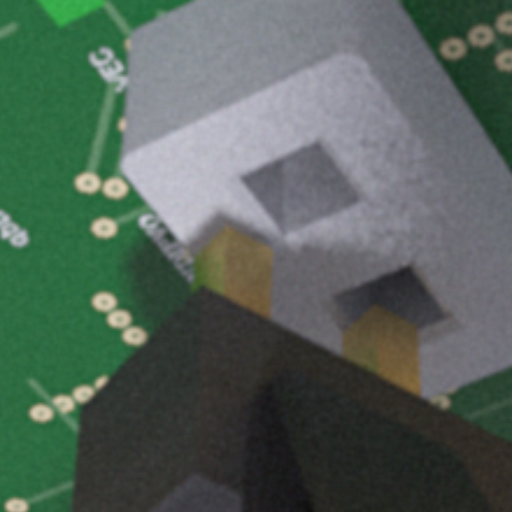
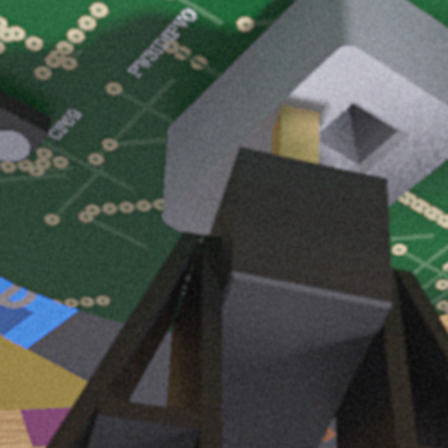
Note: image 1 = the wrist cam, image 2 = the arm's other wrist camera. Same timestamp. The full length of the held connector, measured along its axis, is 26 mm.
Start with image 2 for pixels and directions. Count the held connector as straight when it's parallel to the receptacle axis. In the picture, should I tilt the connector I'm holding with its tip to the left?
Yes
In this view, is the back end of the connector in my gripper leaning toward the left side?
Yes
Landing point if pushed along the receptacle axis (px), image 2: x=278, y=165
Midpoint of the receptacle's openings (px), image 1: x=347, y=257
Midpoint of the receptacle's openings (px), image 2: x=315, y=175
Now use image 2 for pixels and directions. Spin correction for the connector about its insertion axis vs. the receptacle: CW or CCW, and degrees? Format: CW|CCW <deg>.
CW 23
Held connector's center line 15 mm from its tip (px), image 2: x=274, y=284
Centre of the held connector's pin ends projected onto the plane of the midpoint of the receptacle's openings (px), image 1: x=307, y=290
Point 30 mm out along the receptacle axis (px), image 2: x=325, y=430
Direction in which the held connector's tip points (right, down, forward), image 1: [0.00, -0.75, 0.66]
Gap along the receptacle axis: 0.2 mm
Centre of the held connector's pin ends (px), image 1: x=307, y=292
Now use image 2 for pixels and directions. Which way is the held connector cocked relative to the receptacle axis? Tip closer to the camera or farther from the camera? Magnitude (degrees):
0°
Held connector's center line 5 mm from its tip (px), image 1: x=308, y=348
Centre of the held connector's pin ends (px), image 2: x=278, y=167
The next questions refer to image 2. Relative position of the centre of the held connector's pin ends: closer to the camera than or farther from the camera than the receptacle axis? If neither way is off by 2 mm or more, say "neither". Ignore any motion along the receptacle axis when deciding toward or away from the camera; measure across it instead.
neither
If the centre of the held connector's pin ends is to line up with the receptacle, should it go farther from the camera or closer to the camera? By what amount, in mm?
1.5 mm farther
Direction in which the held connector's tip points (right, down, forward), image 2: [0.02, -0.72, 0.69]
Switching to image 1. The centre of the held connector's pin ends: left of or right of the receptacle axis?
Left
